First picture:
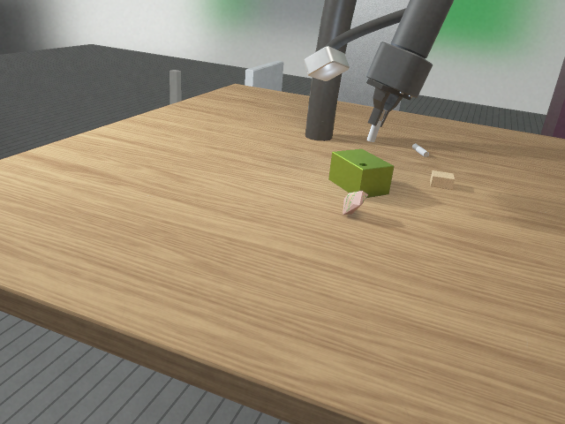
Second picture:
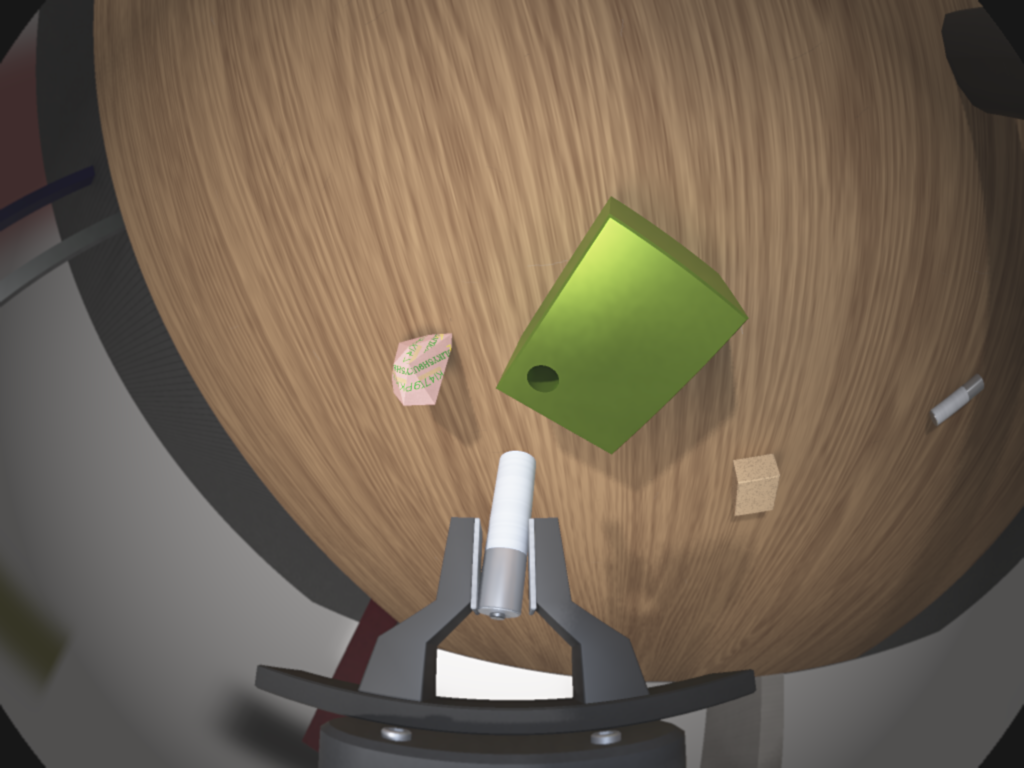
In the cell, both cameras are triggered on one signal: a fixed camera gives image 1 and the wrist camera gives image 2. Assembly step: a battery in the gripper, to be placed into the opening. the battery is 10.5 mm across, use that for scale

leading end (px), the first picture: [370, 141]
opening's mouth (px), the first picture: [363, 164]
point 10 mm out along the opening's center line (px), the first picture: [364, 157]
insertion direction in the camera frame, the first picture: [-0.08, 0.90, 0.43]
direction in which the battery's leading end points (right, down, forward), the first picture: [-0.26, 0.89, 0.37]
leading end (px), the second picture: [518, 460]
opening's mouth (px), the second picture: [542, 379]
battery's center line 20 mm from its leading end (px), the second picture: [510, 523]
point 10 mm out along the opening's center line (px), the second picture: [537, 396]
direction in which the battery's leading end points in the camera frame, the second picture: [0.11, -0.68, 0.72]
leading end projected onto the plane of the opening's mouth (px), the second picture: [541, 390]
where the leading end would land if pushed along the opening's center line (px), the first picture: [366, 165]
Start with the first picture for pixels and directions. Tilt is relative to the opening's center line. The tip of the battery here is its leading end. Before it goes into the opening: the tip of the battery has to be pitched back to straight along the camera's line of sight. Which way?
Away from the lens
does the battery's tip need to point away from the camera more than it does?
yes
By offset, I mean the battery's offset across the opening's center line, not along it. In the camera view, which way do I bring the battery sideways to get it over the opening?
To the left
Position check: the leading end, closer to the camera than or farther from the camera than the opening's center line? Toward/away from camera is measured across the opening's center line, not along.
closer
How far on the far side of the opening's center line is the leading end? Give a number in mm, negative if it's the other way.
-2.3
